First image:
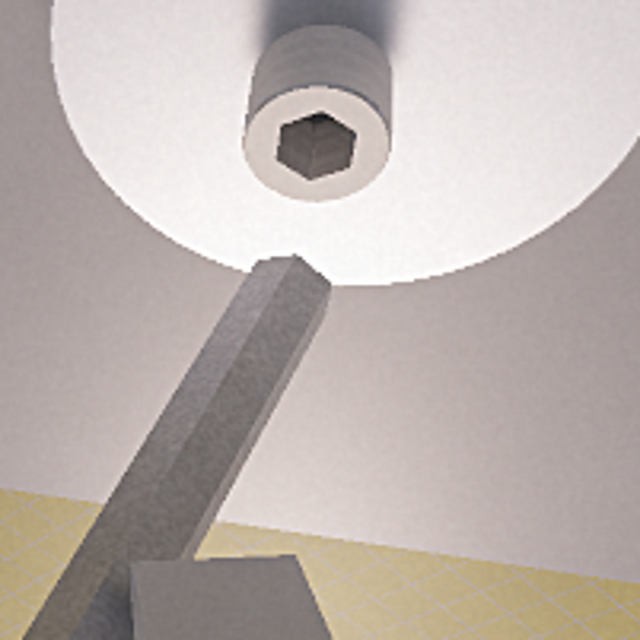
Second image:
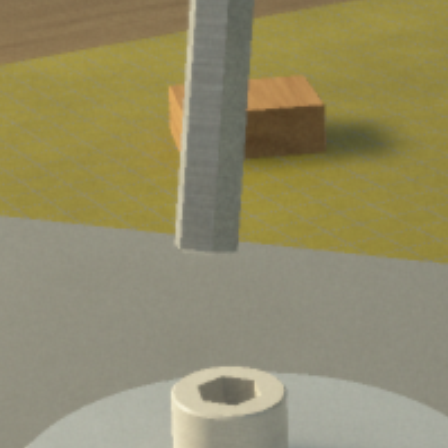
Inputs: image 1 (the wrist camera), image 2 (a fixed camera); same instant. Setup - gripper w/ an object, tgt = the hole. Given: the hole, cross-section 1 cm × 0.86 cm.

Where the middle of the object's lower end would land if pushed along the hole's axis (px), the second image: (210, 385)
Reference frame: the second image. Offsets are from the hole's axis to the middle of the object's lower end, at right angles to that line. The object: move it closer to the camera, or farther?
Closer
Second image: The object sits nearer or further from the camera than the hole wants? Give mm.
Further, 1.9 mm.
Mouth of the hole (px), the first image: (315, 146)
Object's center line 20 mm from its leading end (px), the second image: (214, 113)
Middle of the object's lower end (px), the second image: (205, 252)
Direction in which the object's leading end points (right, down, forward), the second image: [-0.06, 1.00, 0.05]
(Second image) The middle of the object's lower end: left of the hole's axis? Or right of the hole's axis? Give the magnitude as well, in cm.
0.26 cm left
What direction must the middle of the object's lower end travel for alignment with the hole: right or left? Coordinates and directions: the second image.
Right
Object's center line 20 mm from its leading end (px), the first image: (223, 404)
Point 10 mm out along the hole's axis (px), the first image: (311, 199)
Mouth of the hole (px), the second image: (228, 390)
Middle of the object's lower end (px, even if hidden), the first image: (293, 284)
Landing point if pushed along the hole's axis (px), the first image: (304, 167)
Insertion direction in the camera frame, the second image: [0.06, 0.95, 0.30]
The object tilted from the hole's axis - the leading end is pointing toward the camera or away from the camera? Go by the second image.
Toward
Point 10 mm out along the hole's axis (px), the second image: (226, 327)
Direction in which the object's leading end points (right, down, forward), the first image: [0.48, -0.65, 0.59]
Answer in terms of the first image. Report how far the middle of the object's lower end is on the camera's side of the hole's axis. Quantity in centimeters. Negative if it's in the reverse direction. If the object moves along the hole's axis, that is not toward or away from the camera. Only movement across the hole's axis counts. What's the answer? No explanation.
-0.31
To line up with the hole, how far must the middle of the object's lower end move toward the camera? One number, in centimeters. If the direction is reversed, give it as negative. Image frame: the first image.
0.31
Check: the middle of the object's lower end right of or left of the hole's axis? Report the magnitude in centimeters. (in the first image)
0.11 cm left
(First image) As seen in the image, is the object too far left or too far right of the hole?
Too far left
